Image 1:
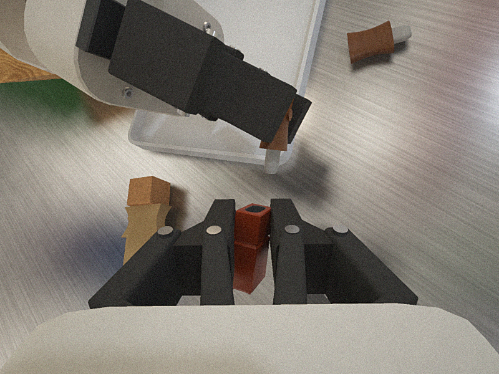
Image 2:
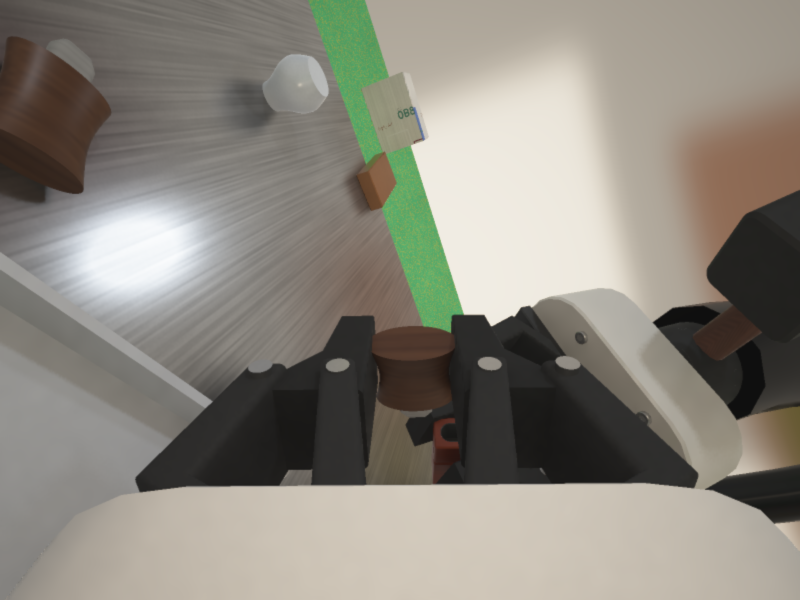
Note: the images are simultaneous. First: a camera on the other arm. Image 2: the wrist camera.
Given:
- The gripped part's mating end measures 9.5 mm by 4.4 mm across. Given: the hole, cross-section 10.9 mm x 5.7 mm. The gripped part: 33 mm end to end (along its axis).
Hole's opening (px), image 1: (255, 208)
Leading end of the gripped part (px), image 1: (270, 173)
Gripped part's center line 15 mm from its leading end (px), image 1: (275, 137)
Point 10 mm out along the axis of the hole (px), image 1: (258, 183)
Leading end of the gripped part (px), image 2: (416, 412)
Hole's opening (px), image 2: (458, 432)
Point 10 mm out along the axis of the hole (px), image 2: (460, 416)
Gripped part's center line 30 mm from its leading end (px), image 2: (412, 350)
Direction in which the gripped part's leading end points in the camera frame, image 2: [0.05, 0.69, 0.73]
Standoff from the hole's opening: 13 mm
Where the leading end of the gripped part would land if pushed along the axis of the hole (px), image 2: (416, 432)
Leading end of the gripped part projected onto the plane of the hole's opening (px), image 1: (267, 202)

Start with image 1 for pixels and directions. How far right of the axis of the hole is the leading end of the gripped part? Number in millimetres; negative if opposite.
+4

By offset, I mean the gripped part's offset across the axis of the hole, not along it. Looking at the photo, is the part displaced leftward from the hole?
No

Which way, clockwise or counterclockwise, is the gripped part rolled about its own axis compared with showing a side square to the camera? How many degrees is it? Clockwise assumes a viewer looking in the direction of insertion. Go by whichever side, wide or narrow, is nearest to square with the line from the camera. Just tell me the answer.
Clockwise, 18°

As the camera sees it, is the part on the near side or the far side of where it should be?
the far side

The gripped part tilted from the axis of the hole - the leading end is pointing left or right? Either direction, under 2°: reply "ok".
ok
